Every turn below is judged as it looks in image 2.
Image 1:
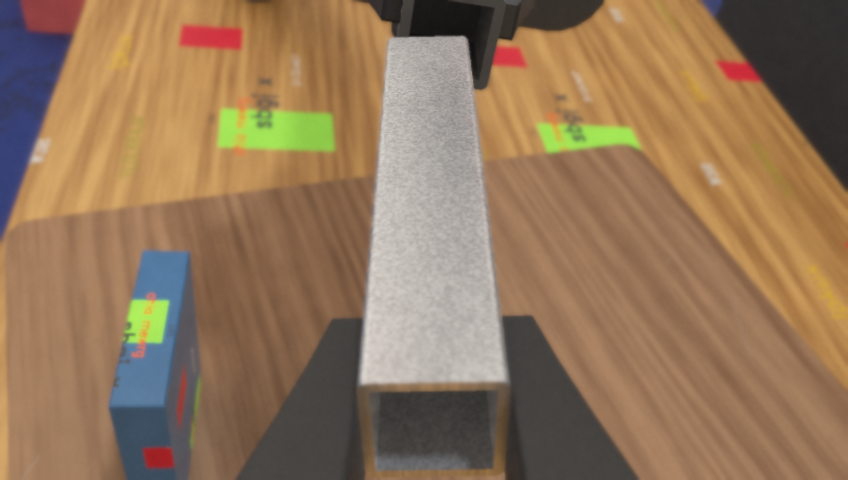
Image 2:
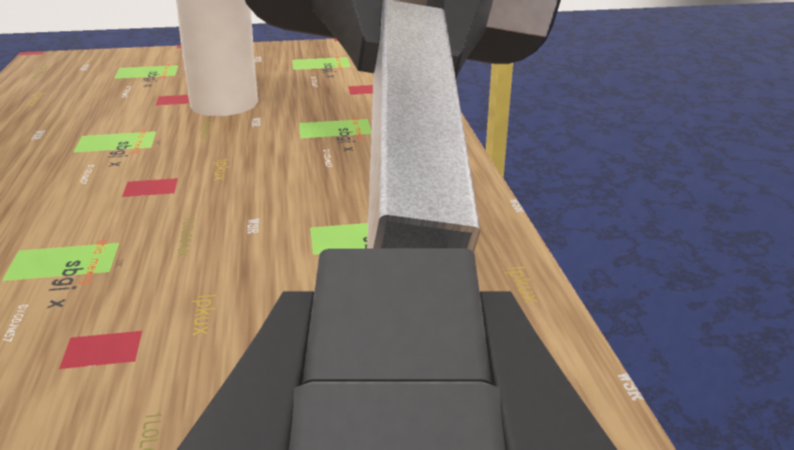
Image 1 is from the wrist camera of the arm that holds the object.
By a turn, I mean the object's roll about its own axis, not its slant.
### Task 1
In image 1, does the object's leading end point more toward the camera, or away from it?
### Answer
Away
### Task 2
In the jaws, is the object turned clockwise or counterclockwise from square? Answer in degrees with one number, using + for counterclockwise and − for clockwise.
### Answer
0
